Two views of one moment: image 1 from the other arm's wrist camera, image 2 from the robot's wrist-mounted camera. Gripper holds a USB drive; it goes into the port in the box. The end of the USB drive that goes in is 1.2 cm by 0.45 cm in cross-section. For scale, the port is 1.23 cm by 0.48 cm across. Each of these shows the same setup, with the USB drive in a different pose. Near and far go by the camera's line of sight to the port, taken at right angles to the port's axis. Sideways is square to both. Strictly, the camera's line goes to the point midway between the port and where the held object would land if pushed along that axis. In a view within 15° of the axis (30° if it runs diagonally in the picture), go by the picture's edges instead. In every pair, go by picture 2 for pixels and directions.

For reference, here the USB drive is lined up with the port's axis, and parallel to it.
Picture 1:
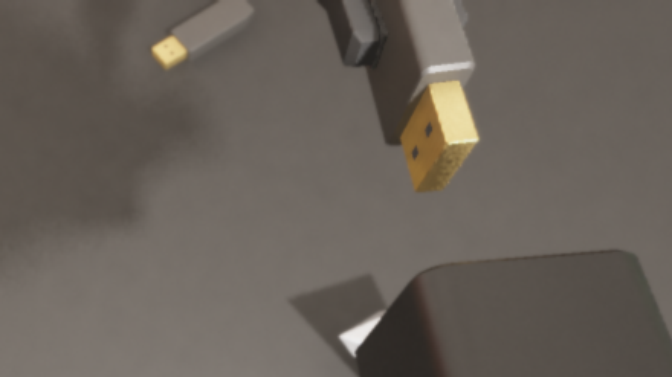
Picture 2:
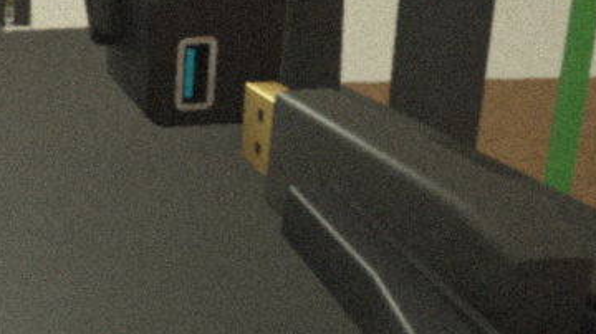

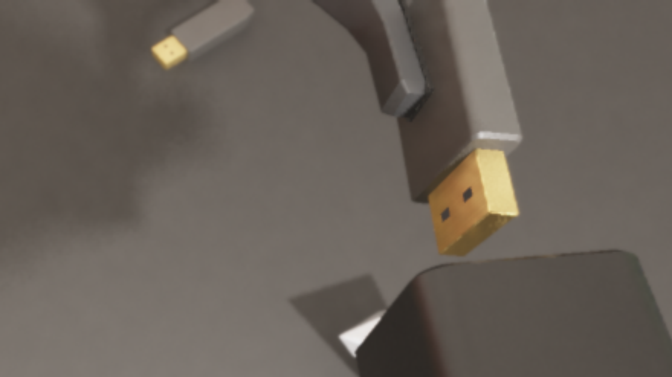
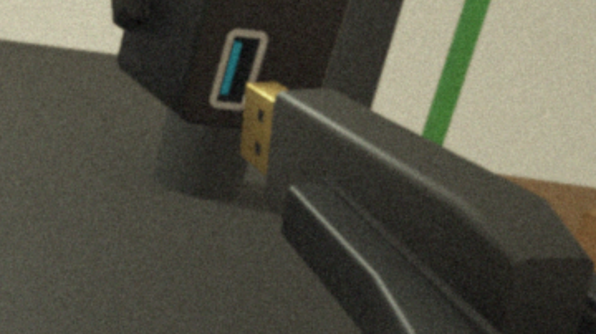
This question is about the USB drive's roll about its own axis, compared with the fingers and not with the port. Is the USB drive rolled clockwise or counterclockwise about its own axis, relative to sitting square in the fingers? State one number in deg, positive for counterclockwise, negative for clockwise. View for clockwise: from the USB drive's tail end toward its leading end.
0.0
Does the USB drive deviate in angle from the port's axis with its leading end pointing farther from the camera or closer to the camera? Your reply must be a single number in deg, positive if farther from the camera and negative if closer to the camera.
3.8
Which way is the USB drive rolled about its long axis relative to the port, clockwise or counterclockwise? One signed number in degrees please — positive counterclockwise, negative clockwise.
11.2
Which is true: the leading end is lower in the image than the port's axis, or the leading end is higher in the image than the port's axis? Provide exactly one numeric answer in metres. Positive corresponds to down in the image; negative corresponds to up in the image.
0.0051
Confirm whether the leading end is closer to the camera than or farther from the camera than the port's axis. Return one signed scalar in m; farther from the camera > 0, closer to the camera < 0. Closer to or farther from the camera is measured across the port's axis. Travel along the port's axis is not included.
-0.0021
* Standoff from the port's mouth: 0.0159 m

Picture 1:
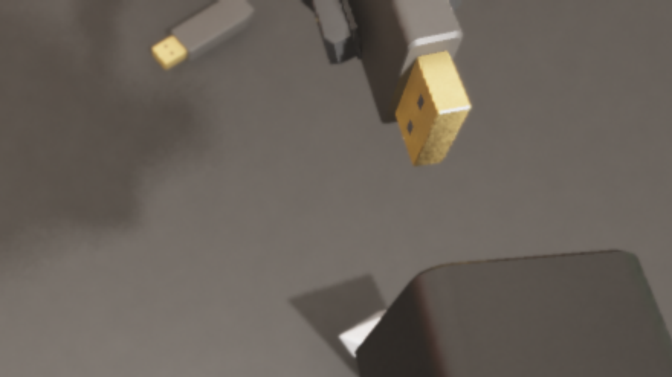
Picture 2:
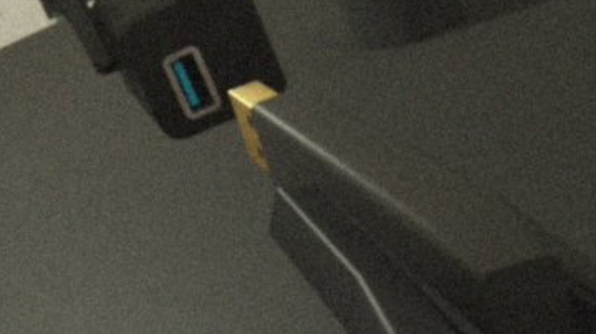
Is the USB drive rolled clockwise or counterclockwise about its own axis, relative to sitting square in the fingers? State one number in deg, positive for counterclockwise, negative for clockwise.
20.0
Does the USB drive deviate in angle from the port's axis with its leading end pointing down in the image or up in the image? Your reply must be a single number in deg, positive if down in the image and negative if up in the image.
-0.6
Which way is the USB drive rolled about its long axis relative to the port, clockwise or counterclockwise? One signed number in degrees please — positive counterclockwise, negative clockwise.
-4.1
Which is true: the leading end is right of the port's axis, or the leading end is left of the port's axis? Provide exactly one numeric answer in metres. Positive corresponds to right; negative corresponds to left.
-0.0004
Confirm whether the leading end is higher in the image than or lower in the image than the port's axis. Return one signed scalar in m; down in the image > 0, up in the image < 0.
-0.0025
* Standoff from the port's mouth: 0.0302 m

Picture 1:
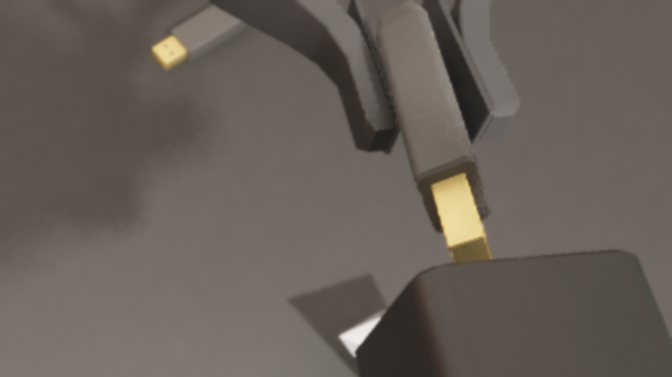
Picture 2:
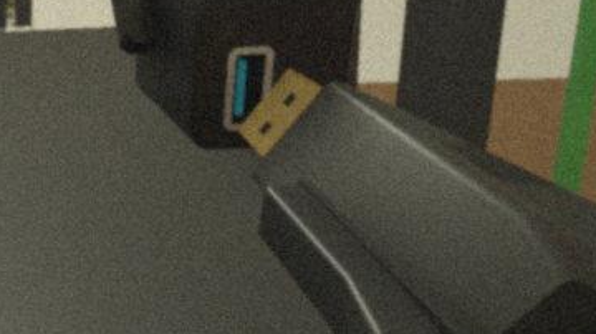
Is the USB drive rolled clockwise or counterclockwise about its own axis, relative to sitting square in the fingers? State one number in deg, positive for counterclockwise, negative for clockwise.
-31.5
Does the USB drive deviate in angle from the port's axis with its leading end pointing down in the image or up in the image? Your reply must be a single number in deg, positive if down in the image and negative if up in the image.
-4.6
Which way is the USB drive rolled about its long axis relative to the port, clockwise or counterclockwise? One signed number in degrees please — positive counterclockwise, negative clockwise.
-31.6
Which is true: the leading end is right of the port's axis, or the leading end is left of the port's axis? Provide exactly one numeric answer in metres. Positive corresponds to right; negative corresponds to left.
0.0000
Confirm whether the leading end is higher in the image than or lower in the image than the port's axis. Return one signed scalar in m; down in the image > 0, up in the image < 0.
0.0000
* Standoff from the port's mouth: 0.0090 m

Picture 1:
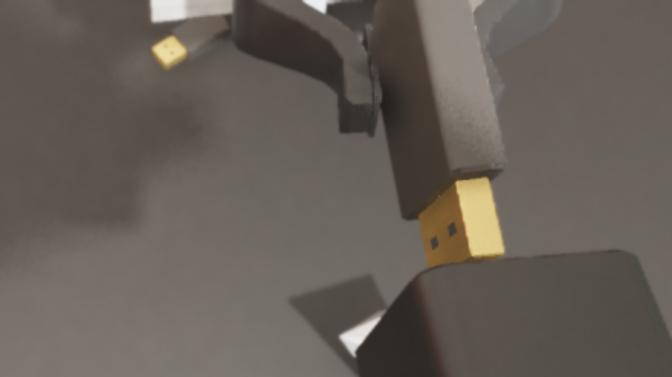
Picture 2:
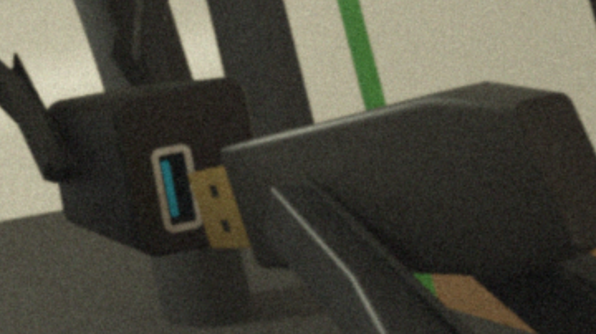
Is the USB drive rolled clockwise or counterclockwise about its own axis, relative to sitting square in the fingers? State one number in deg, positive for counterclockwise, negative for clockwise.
11.2
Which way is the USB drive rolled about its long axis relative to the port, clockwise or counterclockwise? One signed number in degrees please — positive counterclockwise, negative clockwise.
1.2
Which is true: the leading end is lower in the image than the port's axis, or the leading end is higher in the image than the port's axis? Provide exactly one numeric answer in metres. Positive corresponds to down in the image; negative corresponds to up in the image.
0.0020
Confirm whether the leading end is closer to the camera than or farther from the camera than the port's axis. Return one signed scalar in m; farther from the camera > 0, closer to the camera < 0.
0.0009
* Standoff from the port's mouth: 0.0091 m
